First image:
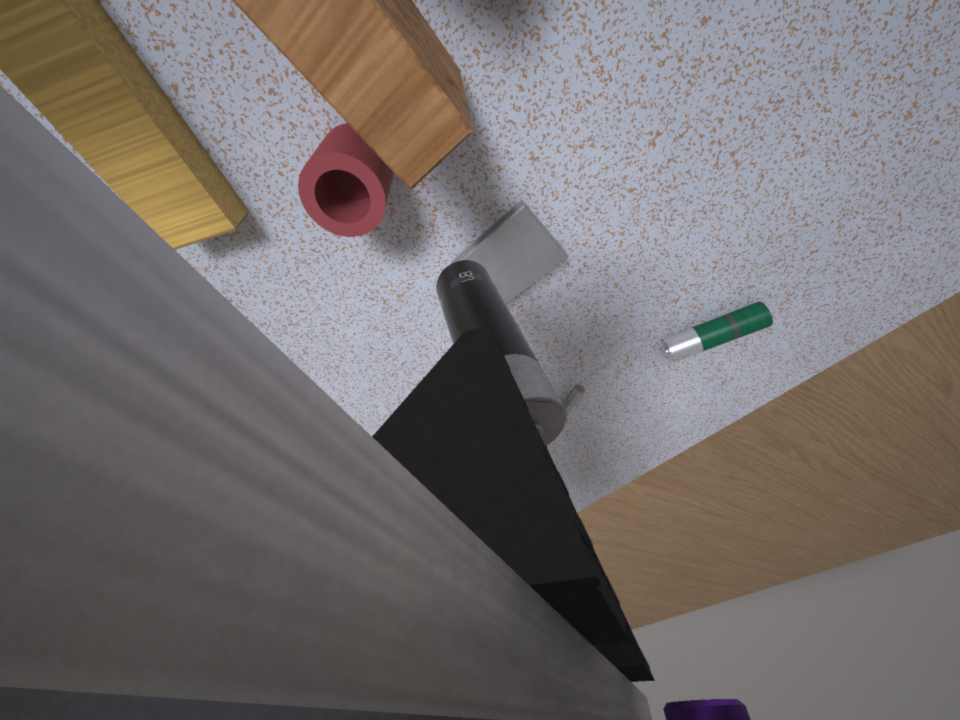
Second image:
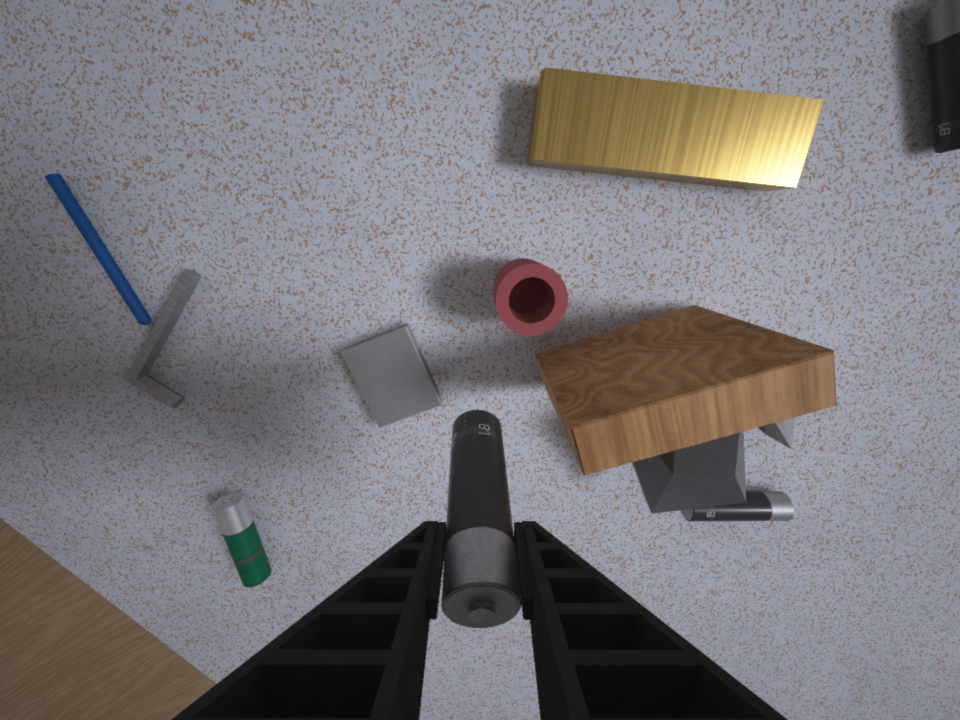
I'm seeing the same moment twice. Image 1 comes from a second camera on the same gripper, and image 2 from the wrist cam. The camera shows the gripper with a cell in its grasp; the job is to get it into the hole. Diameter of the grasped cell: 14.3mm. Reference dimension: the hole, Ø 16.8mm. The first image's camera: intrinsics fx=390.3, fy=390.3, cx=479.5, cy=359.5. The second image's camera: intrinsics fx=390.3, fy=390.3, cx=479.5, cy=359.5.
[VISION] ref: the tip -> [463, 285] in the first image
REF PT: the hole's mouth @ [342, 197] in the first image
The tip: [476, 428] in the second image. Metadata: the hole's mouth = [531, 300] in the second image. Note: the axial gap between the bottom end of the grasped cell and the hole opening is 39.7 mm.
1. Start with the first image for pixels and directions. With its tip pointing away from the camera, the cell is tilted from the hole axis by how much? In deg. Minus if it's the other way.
8
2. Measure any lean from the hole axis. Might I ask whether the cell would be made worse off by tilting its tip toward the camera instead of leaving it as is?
No
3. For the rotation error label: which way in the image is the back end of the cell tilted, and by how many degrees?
Right, 8°
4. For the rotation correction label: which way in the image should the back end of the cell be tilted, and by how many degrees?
Left, 8°
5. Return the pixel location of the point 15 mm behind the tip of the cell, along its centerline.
[476, 316]
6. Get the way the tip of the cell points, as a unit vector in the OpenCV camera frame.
[-0.24, -0.62, 0.75]
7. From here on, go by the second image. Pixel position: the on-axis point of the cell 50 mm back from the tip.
[481, 608]
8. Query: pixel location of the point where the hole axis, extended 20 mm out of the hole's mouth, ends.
[540, 310]
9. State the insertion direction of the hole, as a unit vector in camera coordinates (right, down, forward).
[0.00, -0.31, 0.95]
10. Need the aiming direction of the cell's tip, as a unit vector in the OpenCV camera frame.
[-0.02, -0.48, 0.88]
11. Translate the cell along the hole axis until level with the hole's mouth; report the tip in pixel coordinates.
[477, 380]
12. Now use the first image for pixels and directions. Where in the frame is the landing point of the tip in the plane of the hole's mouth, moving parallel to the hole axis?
[458, 217]
